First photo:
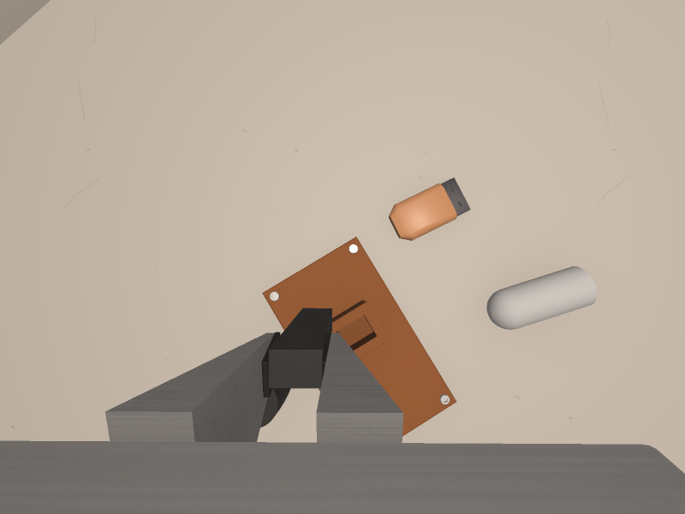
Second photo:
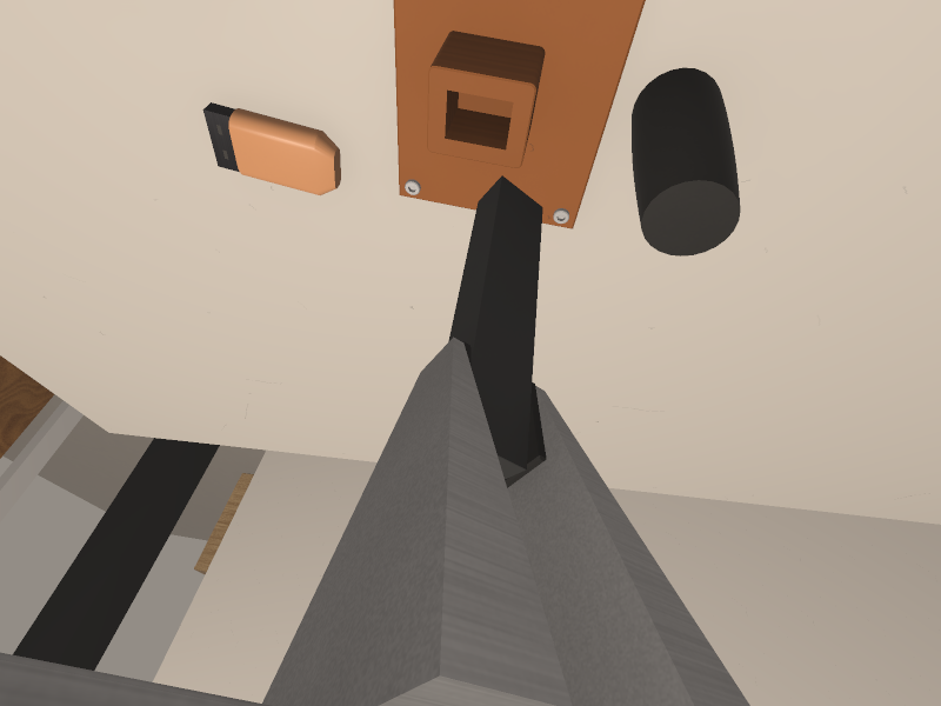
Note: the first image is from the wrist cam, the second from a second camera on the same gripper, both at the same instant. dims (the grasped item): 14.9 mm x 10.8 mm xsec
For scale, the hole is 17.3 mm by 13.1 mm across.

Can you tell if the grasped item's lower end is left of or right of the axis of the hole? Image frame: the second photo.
right
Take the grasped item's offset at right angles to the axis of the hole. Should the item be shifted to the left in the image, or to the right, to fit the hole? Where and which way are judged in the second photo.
It should be shifted to the left.
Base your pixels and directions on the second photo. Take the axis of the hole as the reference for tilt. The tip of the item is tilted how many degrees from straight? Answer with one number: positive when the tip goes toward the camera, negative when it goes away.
-2.9°
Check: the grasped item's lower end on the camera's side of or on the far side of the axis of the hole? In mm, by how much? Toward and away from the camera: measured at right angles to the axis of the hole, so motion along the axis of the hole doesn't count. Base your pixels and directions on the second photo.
16 mm to the far side
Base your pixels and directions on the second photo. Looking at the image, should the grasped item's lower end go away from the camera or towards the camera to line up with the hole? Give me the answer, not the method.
towards
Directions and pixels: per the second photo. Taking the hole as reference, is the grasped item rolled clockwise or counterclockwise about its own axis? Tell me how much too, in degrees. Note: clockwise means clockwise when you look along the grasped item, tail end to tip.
31.2° clockwise
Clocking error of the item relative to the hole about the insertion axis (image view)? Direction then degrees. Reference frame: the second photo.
CW 31.2 deg
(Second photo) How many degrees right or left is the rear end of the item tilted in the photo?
2.9° right.
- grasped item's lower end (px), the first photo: [317, 318]
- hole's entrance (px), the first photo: [356, 334]
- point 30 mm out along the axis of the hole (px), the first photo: [360, 343]
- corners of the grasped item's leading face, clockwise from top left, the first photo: [302, 308], [332, 308], [332, 329], [302, 329]
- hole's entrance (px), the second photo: [477, 121]
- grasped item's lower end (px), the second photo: [510, 204]
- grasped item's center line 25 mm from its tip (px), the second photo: [502, 260]
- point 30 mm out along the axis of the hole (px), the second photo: [454, 185]
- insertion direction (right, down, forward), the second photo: [0.19, -0.77, 0.60]
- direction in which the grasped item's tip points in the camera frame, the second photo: [0.13, -0.76, 0.64]
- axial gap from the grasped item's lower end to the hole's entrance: 8 mm
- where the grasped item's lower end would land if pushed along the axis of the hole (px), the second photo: [514, 188]
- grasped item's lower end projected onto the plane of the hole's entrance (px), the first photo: [318, 317]
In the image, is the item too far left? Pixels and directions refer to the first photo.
Yes
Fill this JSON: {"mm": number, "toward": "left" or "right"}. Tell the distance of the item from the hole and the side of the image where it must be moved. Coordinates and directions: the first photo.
{"mm": 20, "toward": "right"}
